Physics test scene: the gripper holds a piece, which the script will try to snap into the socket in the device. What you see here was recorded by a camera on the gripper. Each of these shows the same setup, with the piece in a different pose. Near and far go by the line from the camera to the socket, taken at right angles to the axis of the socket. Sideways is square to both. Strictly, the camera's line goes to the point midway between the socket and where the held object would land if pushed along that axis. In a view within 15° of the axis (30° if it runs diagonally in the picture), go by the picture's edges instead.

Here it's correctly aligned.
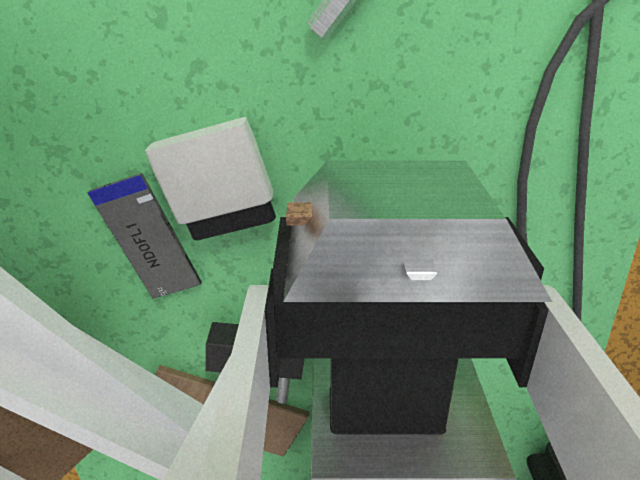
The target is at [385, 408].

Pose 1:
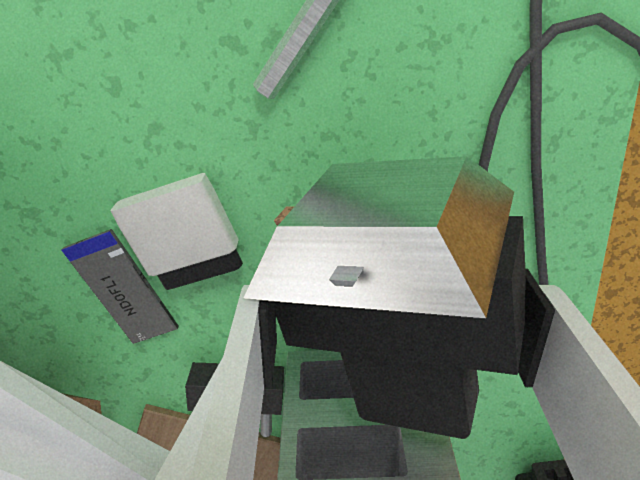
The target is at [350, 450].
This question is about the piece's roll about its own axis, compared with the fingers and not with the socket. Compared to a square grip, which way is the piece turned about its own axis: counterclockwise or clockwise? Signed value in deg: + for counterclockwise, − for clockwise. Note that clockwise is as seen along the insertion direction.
-24
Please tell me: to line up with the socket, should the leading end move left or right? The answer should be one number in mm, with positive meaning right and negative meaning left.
-20.0
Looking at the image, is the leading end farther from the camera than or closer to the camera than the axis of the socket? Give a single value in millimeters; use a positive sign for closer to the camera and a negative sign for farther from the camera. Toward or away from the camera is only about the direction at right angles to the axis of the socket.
-5.5
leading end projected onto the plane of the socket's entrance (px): [417, 439]
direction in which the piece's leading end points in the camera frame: [0.23, 0.84, 0.48]
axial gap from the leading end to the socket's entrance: 14.6 mm

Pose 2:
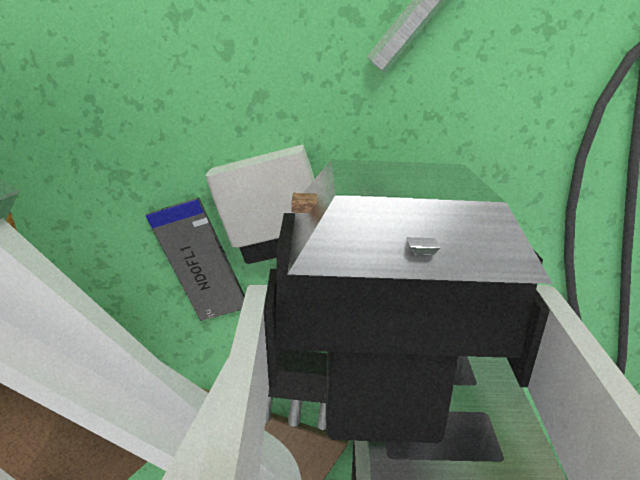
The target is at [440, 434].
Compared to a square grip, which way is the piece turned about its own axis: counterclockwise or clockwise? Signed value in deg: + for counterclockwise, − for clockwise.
0
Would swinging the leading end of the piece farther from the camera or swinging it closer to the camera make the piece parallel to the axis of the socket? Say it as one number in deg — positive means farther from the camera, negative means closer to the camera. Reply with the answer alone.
+5
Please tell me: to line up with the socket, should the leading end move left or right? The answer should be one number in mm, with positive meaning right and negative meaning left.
+16.6
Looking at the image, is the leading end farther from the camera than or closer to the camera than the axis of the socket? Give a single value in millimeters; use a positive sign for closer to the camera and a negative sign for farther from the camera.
+5.3
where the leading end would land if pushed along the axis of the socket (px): [380, 437]
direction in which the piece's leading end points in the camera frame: [-0.04, 0.92, 0.38]
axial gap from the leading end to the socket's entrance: 6.9 mm

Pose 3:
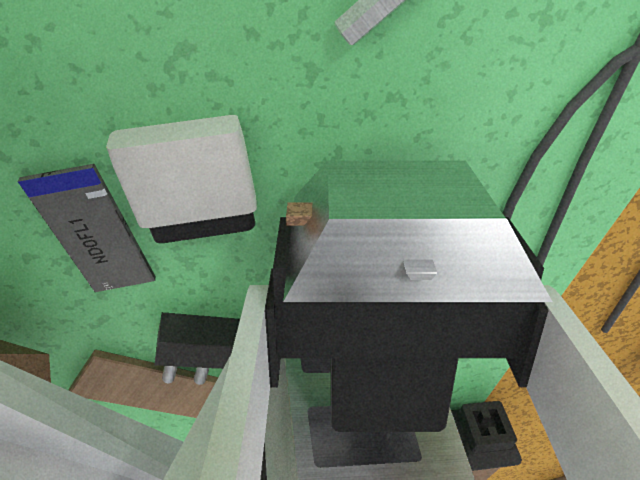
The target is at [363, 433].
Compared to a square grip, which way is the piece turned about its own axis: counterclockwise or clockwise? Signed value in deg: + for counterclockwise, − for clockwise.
0
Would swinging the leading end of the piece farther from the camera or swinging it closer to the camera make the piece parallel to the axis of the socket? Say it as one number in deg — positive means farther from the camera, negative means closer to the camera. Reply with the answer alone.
+6
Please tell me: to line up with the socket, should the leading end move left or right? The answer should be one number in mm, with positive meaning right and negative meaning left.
-1.7
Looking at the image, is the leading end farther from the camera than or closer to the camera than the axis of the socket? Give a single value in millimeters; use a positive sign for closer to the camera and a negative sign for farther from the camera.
-5.8
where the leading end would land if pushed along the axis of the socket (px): [377, 421]
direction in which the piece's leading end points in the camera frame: [0.00, 0.87, 0.50]
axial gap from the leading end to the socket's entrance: 8.4 mm

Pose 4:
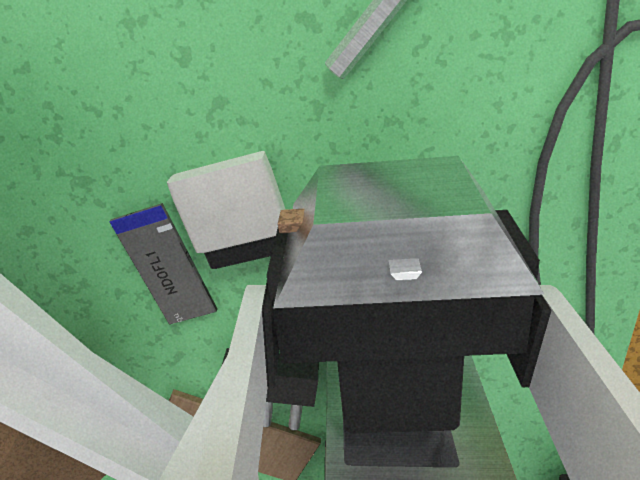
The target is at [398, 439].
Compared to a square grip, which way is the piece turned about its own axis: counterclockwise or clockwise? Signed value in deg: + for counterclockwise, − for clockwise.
-2
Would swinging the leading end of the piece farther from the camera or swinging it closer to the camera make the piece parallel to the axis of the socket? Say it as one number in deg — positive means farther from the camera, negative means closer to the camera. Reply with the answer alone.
-3
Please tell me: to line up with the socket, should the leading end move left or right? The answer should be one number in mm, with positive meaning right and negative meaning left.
+0.9
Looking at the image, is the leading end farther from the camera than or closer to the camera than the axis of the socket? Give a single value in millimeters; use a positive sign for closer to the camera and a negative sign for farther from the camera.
-3.1
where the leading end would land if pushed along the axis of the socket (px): [396, 431]
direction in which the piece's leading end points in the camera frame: [0.09, 0.87, 0.49]
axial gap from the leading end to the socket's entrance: 9.4 mm

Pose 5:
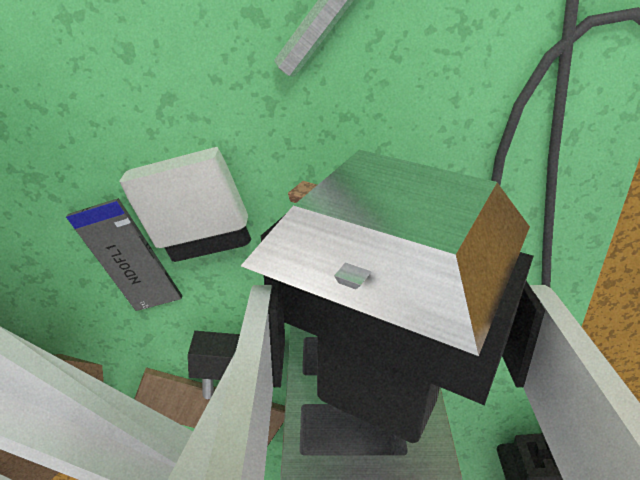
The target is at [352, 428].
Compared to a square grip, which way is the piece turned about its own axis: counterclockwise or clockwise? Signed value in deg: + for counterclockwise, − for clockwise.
-29
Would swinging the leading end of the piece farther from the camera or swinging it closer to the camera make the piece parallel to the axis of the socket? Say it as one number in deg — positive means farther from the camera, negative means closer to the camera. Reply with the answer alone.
0
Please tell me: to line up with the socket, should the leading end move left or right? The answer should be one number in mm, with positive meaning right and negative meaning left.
-6.6
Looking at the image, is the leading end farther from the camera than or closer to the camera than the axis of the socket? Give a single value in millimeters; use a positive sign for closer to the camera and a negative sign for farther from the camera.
-1.5
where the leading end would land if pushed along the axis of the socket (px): [373, 426]
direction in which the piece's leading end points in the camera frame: [-0.01, 0.82, 0.57]
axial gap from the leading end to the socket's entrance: 13.3 mm

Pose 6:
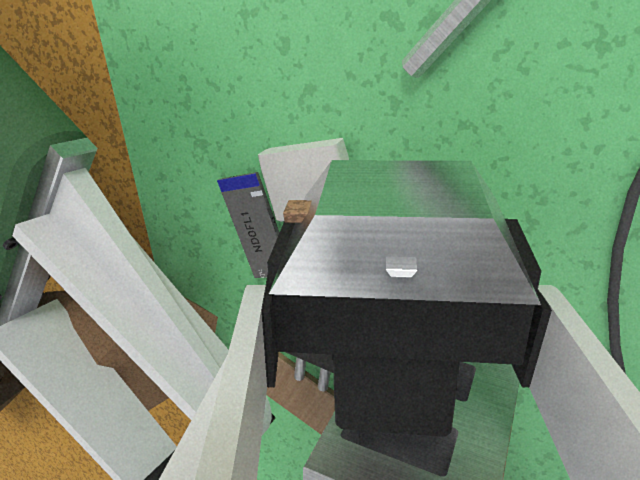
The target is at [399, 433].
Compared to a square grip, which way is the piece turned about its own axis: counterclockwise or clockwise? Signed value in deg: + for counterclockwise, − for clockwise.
-7
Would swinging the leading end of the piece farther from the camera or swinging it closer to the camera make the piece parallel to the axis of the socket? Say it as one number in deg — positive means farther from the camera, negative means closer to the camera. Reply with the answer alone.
0
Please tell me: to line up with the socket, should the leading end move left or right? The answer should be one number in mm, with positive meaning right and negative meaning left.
+2.8
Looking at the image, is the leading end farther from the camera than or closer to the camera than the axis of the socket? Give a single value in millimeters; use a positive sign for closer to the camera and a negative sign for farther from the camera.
+1.6
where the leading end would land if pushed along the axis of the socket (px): [389, 435]
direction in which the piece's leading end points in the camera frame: [0.04, 0.87, 0.48]
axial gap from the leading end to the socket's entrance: 11.4 mm

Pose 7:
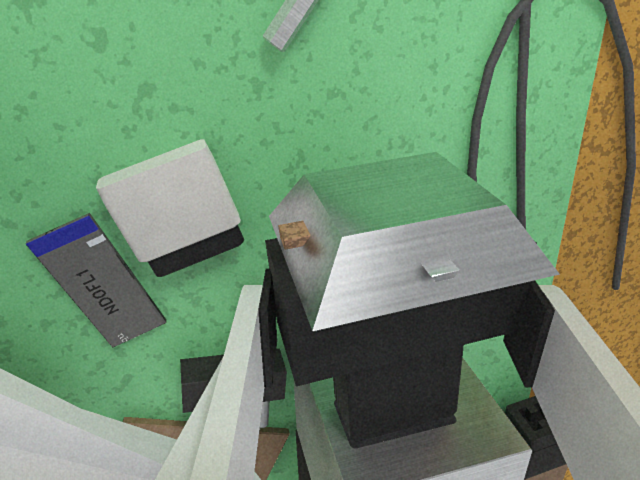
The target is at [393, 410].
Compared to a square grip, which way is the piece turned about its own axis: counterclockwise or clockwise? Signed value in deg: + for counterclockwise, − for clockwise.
+15
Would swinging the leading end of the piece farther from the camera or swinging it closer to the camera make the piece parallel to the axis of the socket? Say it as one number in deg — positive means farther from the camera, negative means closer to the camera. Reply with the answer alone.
-1
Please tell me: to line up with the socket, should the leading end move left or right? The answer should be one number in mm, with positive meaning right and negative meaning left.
+0.1
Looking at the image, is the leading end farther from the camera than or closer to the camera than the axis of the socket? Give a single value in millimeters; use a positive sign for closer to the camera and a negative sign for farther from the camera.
0.0
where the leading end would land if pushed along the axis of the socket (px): [393, 410]
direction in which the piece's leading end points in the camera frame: [0.07, 0.85, 0.52]
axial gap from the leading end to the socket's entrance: 2.1 mm
